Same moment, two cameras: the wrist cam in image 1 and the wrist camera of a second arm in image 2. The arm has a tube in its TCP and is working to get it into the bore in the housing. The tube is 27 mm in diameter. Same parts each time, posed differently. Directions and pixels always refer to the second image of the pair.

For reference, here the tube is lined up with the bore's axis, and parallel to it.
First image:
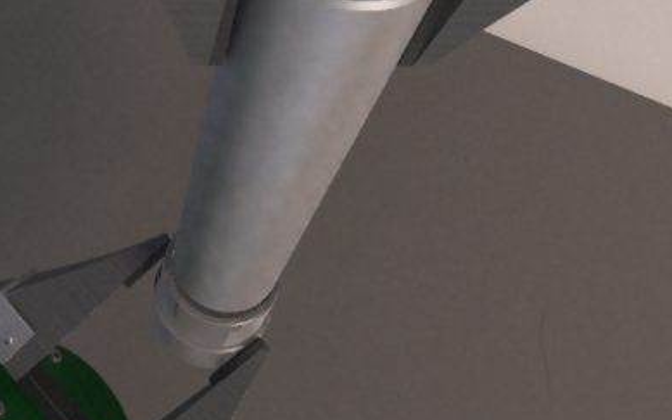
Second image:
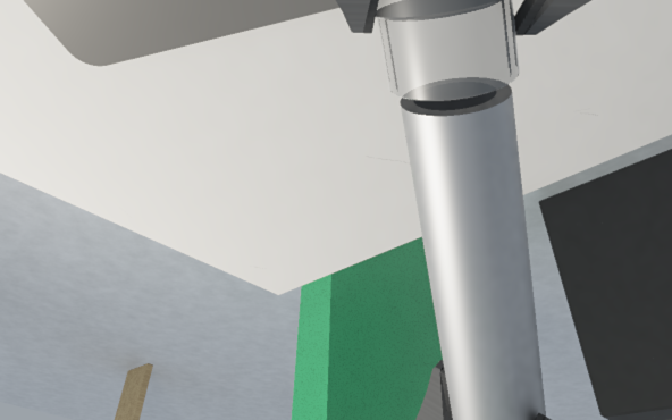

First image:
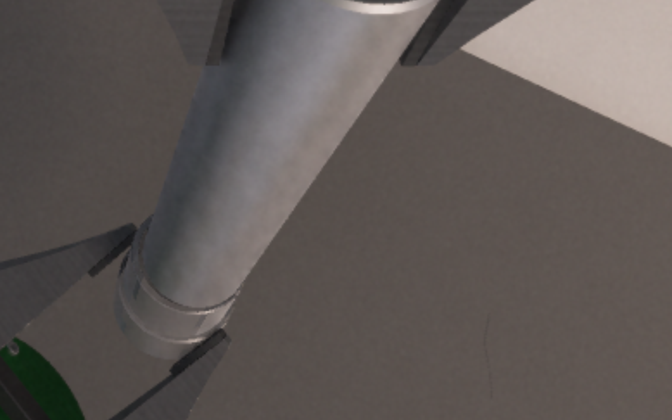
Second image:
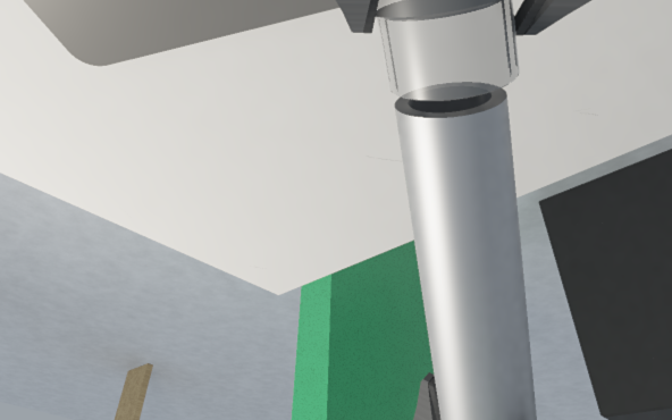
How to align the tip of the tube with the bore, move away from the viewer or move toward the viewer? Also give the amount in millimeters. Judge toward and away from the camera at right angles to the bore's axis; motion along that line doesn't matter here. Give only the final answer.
Away, 1.4 mm
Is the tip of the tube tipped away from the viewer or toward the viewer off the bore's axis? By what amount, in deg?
Away, 2°
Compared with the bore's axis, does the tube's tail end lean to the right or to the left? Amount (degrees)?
Left, 1°
